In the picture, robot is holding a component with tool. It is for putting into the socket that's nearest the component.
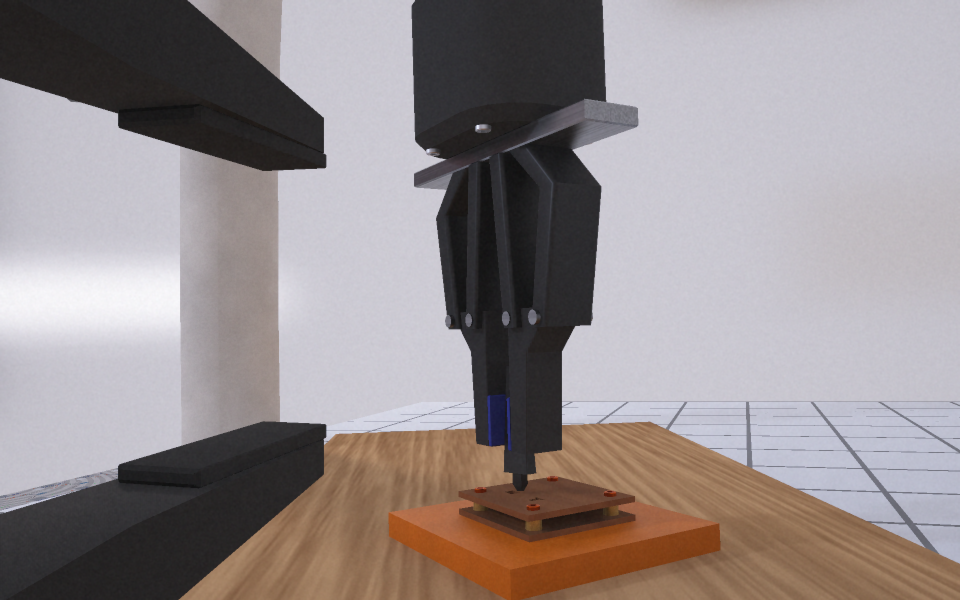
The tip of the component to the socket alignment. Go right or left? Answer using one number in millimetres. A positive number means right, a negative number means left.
-2.8

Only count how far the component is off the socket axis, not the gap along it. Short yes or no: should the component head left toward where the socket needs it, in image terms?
Yes

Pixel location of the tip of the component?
(520, 490)

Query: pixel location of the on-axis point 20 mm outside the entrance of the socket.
(510, 432)

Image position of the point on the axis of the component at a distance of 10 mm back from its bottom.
(519, 460)

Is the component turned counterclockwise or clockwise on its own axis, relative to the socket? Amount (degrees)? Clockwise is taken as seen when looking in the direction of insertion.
Can't tell exactly from this view: probably between 8 degrees clockwise and 30 degrees counterclockwise. A closer look or another angle would help.

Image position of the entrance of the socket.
(512, 492)

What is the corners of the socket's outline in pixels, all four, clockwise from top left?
(504, 491), (512, 490), (519, 492), (511, 494)

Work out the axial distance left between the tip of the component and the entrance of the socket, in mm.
0.9 mm

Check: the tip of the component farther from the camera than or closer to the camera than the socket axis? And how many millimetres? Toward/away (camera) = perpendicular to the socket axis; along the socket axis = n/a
Closer, 1.9 mm

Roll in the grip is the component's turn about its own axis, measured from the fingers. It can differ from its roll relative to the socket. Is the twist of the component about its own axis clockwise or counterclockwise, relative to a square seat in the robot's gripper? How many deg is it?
Unclear from this view: somewhere between 22 degrees clockwise and 16 degrees counterclockwise. I'd look again from closer, or from another side.

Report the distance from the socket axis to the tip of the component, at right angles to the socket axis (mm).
3.4 mm
